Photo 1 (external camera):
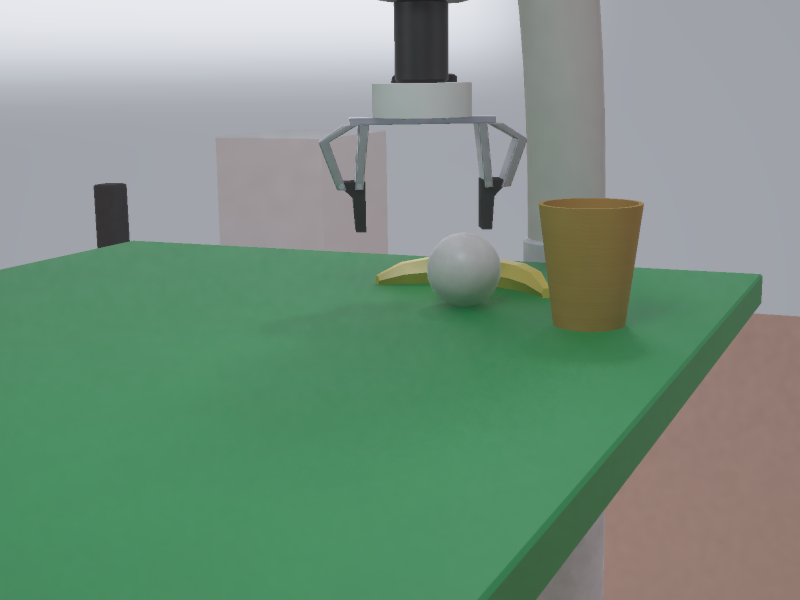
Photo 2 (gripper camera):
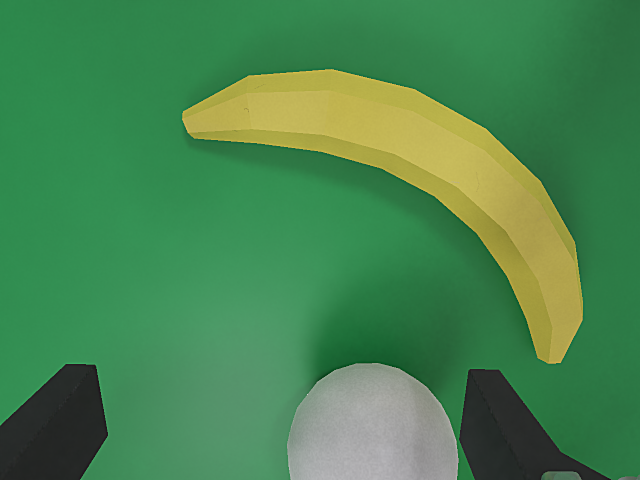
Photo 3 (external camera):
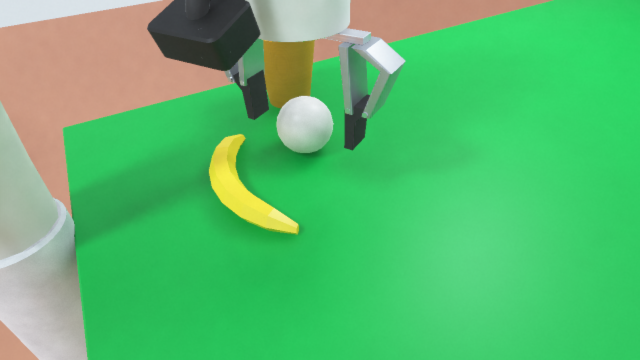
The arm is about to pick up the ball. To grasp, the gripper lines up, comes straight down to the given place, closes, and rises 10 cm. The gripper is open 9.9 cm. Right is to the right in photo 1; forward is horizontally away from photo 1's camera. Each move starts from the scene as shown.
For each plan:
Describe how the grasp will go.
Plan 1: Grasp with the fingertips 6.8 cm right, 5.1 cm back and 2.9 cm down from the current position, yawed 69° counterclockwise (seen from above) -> A finger catches its edge, and pushes it aside.
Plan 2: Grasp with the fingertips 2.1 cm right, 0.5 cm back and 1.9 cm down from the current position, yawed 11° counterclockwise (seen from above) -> A finger catches its edge, and pushes it aside.
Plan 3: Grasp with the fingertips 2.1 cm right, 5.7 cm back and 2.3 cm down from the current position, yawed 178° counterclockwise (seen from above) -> It's held firmly, and lifts cleanly.
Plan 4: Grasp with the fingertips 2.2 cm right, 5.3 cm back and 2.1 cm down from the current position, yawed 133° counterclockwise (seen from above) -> It's held firmly, and lifts cleanly.
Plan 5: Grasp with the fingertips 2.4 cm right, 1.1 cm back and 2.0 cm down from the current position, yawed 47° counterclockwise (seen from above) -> It slips out as the fingers close.
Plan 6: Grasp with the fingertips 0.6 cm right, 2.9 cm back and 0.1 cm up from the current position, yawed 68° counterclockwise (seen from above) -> The fingers miss it, and close on air.
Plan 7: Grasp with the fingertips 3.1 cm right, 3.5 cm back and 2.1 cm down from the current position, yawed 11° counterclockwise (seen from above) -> It's held firmly, and lifts cleanly.
